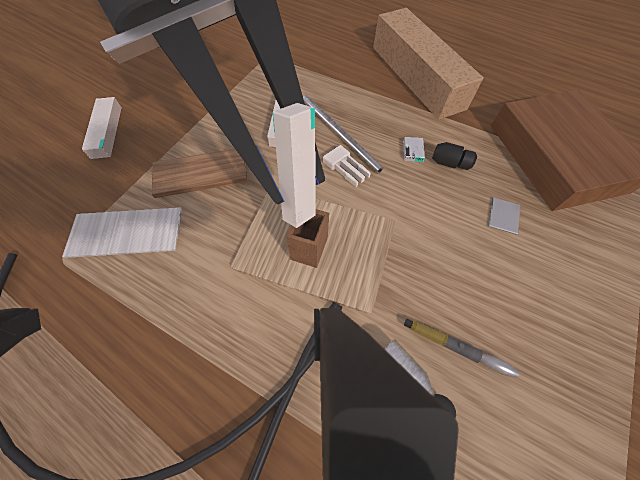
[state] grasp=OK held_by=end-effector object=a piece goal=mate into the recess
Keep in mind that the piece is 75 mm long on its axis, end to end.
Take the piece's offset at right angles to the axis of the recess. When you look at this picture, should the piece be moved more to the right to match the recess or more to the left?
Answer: right
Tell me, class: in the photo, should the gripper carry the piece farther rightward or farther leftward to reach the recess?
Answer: It should carry it farther rightward.
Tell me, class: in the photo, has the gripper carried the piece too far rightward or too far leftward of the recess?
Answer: It has carried it too far leftward.
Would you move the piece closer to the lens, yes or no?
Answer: Yes
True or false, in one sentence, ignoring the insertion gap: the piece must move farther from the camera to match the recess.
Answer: False, it must not move farther from the camera.
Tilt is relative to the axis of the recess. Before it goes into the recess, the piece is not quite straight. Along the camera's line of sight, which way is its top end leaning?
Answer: Away from the camera
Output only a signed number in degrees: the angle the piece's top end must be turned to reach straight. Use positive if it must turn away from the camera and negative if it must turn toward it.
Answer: -21
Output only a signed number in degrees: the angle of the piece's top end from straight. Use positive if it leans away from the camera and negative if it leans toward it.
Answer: 21
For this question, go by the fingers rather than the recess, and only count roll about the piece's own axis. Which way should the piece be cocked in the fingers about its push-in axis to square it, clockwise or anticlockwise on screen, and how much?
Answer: clockwise, 25°
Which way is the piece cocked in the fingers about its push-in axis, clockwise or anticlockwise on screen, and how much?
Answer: anticlockwise, 25°
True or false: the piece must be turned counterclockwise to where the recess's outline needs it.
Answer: True
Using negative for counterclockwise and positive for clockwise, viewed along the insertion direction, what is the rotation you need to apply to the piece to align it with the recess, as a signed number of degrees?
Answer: -23°
